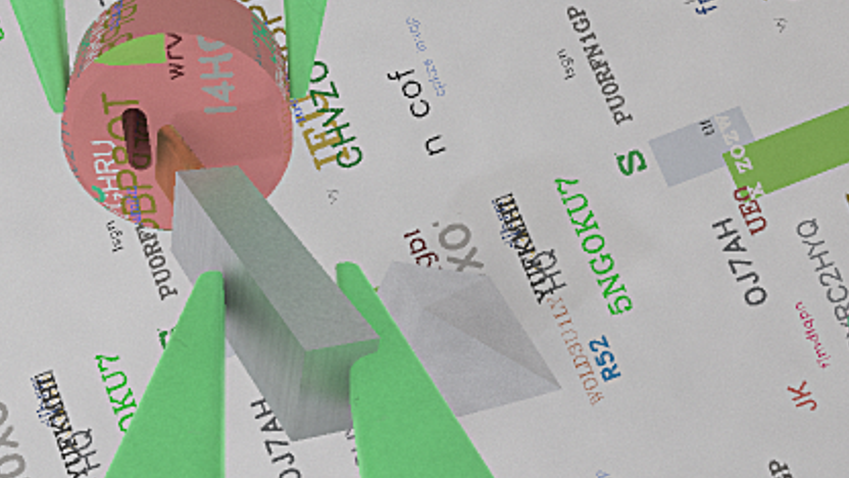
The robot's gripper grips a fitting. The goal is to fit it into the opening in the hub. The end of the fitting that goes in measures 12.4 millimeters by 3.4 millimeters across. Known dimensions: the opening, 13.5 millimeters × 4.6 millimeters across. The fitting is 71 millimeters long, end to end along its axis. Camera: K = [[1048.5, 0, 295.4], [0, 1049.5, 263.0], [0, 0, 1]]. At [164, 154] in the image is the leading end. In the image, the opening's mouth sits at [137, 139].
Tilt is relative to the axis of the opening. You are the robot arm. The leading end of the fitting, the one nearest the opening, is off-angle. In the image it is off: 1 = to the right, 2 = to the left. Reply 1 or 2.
2

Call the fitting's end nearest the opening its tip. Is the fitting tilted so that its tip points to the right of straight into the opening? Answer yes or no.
no

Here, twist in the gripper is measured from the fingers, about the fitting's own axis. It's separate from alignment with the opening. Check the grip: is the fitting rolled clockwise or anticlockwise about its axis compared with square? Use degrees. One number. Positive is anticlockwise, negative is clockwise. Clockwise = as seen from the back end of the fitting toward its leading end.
-10

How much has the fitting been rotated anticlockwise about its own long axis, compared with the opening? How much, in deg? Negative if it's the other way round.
-11

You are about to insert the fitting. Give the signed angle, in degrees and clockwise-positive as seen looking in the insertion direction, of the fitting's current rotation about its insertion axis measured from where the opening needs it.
+11°

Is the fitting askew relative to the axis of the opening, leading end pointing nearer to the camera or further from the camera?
Further

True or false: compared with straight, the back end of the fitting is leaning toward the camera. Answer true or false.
true

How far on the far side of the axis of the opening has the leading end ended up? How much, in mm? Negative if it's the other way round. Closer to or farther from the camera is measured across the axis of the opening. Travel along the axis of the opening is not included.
0
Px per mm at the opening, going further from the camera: 4.6
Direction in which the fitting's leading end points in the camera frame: [-0.41, -0.52, 0.75]
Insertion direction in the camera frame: [-0.05, -0.62, 0.78]
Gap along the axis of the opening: 4 mm
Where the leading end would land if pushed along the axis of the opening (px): [165, 144]
